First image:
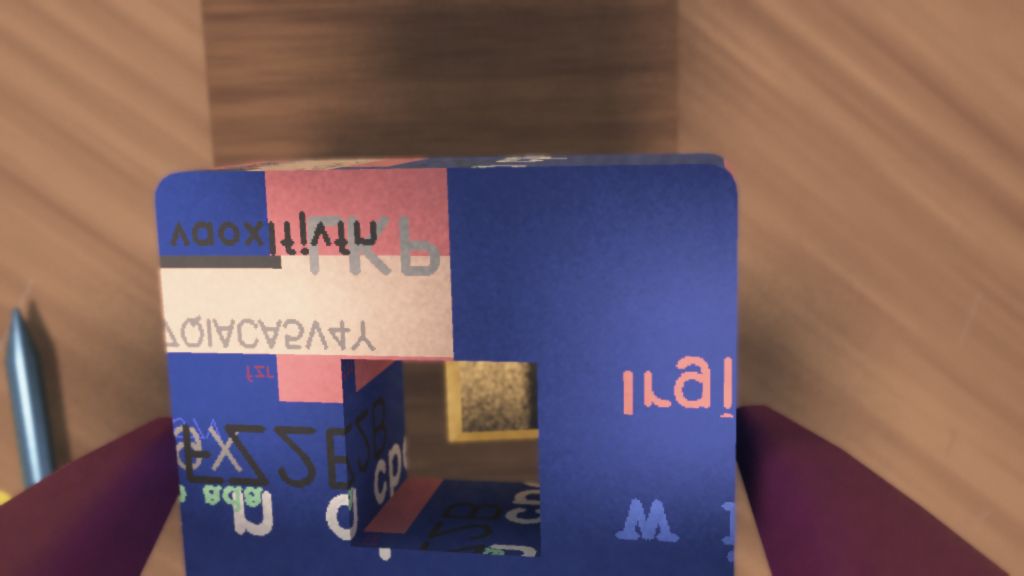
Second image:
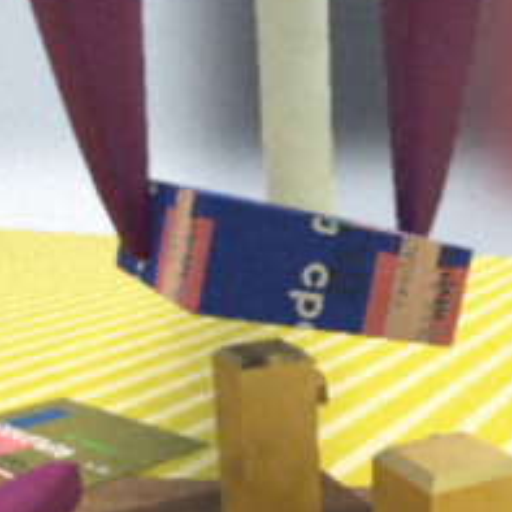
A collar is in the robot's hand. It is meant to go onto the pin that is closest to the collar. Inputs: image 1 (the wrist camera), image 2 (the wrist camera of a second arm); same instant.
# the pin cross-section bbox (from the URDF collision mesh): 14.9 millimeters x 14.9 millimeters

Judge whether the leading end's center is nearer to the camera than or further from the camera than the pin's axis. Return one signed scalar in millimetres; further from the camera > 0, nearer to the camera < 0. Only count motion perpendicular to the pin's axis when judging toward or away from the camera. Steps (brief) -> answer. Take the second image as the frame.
The second image: leading end at (277, 305), pin at (262, 348)
The first image: leading end at (484, 400), pin at (514, 378)
Let g be the gap along the axis, d the offset away from the second image's camera, and s the offset to the right in the second image
s ≈ 3.2 mm
In the second image it looks 7.9 mm out along the axis: 0.97 g + 0.24 d = 7.9
In the first image it looks 1.6 mm out along the axis: 0.28 g + 0.82 d - 0.5 s = 1.6
Solving: g = 7.8 mm, d = 1.2 mm
Final answer: +1.2

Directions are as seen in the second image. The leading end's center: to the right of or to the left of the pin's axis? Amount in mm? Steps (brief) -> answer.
Leading end at (277, 305), pin at (262, 348)
Gap along the axis ≈ 7.8 mm
Pushed straight on, it lands at (279, 345)
Its miss has a component of 17.4 px to the right
Scale that way ≈ 5.39 px/mm
Offset = 17.4 / 5.39 = 3.2 mm
Final answer: 3.2 mm right

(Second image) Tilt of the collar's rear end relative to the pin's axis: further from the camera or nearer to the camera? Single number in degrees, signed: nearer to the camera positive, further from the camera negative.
-4
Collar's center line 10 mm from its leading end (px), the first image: (461, 430)
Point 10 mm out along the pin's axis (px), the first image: (519, 405)
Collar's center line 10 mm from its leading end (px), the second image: (287, 252)
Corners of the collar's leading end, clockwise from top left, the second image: (111, 264), (335, 298), (457, 348), (190, 315)
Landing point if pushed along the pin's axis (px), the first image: (482, 379)
